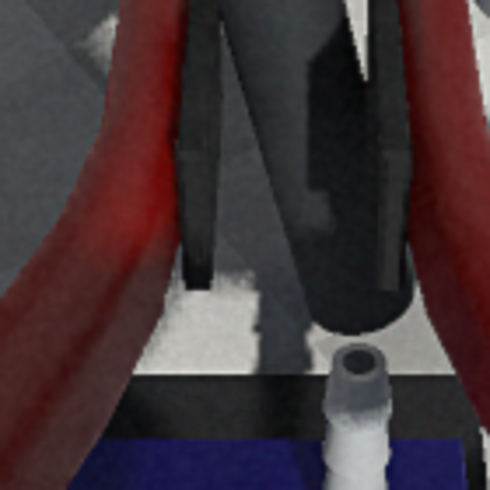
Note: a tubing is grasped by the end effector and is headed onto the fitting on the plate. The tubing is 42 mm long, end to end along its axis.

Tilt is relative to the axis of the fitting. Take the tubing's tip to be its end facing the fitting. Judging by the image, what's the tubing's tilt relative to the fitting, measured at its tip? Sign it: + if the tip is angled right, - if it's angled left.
13°
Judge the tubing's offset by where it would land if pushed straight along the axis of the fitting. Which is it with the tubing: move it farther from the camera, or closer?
Move it farther from the camera, 3.6 mm.
